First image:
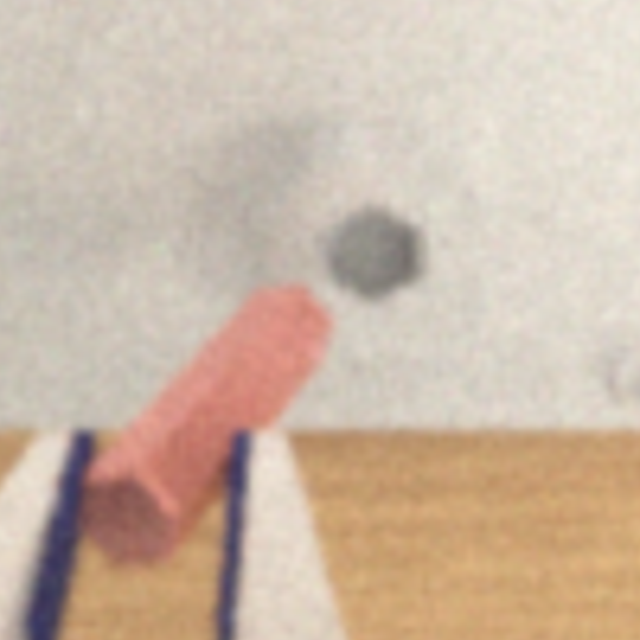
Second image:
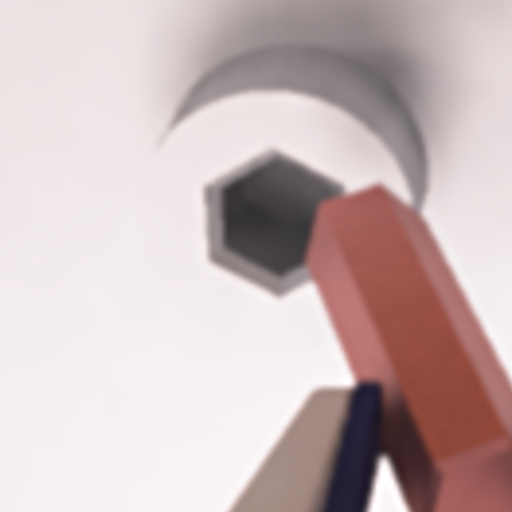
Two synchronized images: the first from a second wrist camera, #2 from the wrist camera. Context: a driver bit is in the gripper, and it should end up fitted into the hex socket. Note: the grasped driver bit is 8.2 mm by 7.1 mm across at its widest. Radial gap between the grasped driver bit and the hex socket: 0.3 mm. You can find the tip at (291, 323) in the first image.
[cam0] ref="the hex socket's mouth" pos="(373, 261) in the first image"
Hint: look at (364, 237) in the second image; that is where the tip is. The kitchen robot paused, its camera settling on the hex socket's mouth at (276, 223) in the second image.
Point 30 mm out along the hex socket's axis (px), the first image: (384, 410)
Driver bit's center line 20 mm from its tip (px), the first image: (209, 421)
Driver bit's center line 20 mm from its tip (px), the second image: (427, 372)
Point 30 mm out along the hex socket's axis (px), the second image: (198, 427)
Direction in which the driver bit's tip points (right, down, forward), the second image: [-0.29, -0.30, 0.91]
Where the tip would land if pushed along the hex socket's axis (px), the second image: (378, 190)
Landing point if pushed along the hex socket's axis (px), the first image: (292, 286)

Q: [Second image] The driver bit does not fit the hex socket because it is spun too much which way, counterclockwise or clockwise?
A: clockwise

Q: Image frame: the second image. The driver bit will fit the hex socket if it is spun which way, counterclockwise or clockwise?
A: counterclockwise

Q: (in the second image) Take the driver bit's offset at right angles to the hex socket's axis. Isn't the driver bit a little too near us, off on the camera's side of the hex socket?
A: Yes

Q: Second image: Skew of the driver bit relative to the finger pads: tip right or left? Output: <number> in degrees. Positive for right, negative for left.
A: -17

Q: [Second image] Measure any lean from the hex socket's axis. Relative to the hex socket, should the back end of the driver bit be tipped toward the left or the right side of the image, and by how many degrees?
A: Toward the left side, 16 degrees

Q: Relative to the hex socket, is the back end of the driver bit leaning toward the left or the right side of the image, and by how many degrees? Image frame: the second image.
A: Toward the right side, 16 degrees
